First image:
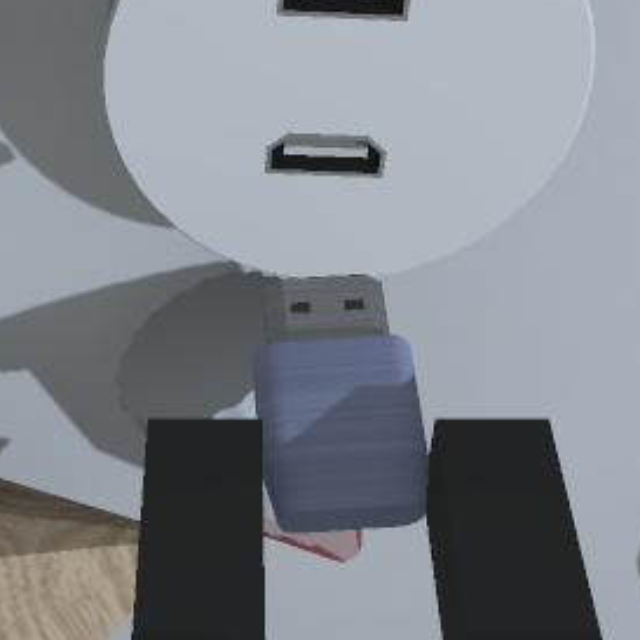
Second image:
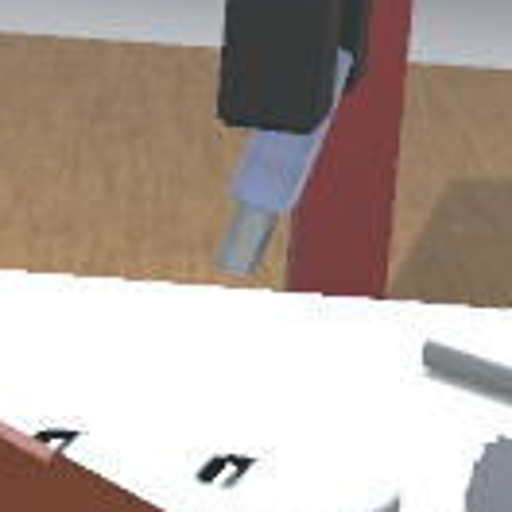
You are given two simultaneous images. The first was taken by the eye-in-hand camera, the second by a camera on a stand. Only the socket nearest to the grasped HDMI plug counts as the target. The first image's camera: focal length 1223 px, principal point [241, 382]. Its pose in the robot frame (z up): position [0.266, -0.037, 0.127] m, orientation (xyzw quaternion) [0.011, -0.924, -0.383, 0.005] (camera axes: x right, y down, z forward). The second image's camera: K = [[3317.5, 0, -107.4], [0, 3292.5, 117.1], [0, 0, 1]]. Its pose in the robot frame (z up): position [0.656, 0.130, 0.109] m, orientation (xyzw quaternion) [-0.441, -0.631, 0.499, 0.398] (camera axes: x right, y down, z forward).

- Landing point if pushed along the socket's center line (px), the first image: [312, 152]
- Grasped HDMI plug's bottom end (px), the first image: [322, 285]
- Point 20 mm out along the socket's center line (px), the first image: [334, 249]
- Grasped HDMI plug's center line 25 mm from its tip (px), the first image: [346, 479]
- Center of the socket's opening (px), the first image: [326, 155]

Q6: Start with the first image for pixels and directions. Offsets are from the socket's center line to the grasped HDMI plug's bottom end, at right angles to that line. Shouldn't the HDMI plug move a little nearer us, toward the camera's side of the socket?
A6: No
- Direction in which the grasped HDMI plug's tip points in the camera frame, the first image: [-0.07, -0.88, 0.47]
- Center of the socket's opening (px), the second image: [223, 470]

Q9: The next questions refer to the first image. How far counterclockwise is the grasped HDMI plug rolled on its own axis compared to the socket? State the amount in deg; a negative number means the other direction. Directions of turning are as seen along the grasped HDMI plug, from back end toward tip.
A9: +3
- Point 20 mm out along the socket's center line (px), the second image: [236, 318]

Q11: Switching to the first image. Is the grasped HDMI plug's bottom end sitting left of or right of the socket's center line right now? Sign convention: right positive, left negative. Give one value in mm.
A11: -1.8

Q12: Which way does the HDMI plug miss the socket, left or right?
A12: left
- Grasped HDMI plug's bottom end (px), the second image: [235, 265]
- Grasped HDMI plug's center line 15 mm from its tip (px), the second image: [280, 156]

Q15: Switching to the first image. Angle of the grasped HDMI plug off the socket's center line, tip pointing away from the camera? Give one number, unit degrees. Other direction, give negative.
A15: -17

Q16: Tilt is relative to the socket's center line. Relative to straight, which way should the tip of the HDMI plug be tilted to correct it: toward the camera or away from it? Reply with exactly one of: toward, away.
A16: away
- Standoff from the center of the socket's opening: 27.3 mm
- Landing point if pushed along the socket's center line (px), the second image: [217, 473]

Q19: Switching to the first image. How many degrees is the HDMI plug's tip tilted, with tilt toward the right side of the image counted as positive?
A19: -2°

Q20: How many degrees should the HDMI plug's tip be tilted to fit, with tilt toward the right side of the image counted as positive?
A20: 2°
